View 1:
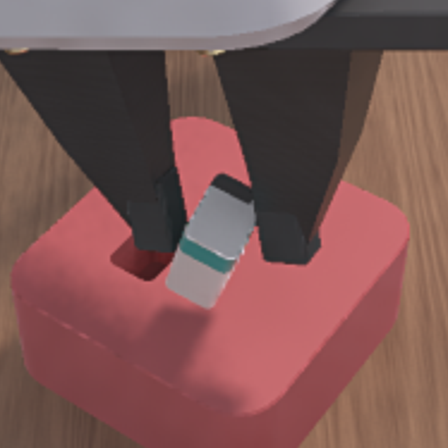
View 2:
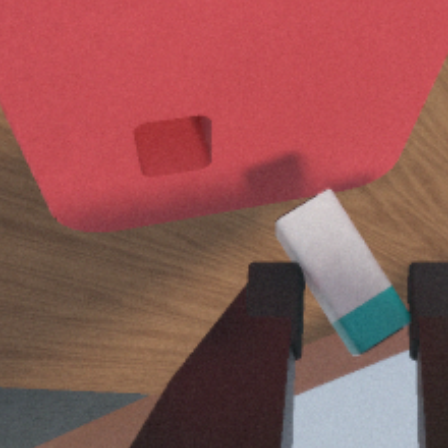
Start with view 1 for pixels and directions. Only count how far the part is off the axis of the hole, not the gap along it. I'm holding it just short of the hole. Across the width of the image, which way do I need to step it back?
To the left.
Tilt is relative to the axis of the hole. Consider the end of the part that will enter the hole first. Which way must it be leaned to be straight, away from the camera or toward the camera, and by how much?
Toward the camera, 20°
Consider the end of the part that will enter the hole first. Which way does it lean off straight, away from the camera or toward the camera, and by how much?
Away from the camera, 20°
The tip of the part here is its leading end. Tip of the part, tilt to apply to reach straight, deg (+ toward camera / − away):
20°
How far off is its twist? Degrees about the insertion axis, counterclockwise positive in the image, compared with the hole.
+10
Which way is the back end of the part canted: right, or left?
It's canted right.
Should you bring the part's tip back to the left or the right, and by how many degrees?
The right, 9°
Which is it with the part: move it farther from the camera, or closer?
Move it farther from the camera, 15 mm.
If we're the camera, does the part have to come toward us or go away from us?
away from us
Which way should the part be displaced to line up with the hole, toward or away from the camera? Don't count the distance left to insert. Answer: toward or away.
away
